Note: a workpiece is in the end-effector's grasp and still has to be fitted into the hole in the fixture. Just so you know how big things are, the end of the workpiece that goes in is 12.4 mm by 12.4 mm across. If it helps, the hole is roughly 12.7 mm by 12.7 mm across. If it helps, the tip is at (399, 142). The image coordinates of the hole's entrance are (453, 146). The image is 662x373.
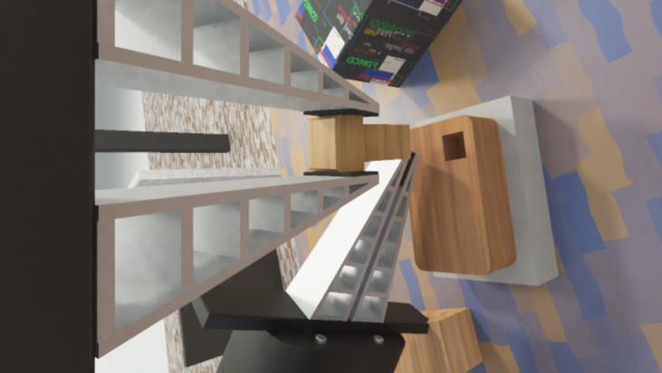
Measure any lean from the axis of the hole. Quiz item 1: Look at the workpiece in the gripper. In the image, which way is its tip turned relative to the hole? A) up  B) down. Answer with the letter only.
A

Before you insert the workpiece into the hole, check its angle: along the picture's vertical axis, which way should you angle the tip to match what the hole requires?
Down

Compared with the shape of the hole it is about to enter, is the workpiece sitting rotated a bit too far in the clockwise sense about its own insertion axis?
Yes

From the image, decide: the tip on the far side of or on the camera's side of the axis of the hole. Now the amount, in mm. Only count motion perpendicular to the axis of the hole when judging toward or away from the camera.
camera's side, 11.2 mm

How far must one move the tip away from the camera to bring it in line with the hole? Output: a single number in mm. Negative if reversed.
11.2

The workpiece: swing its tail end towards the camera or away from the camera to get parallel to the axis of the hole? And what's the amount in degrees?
0°

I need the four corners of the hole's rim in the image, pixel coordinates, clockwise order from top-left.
(441, 135), (462, 130), (466, 157), (444, 161)

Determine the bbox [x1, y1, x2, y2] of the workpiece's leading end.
[388, 126, 410, 157]

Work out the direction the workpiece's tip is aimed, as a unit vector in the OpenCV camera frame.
[0.74, -0.04, 0.68]

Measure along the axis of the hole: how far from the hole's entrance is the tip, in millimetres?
48.3 mm

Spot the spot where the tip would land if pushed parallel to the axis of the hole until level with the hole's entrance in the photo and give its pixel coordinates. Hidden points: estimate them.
(473, 144)
